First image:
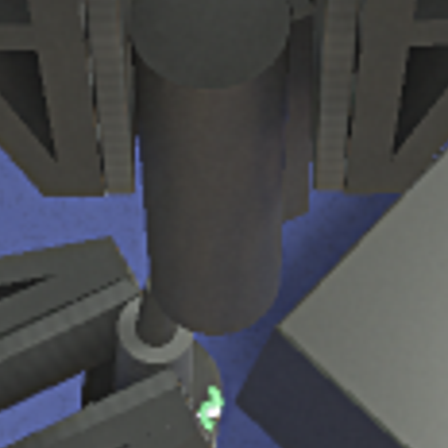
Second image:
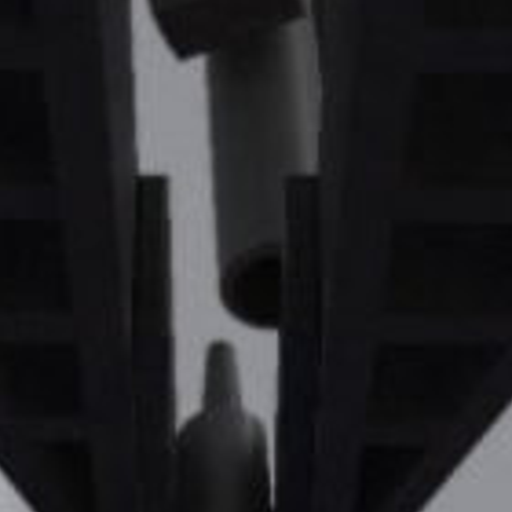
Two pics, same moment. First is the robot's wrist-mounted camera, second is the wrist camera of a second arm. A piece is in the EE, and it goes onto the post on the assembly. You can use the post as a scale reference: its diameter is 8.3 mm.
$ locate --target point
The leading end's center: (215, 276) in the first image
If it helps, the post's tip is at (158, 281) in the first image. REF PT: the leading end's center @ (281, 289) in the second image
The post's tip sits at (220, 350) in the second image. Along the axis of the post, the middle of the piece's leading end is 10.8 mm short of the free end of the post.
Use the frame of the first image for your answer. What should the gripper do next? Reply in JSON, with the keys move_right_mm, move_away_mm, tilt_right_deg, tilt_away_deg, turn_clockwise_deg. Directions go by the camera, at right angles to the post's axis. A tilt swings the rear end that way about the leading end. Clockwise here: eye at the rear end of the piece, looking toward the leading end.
{"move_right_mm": -5.1, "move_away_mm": 3.9, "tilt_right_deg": 3, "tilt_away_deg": 0, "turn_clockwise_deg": 0}
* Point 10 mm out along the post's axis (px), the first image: (161, 235)
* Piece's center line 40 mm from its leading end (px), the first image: (210, 44)
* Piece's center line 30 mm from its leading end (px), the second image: (263, 82)
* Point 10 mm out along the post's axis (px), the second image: (218, 274)
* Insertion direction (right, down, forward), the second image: [0.01, 0.70, -0.71]
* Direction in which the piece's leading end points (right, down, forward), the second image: [0.03, 0.74, -0.67]
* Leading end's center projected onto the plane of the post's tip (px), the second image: (286, 371)
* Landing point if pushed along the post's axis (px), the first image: (209, 324)
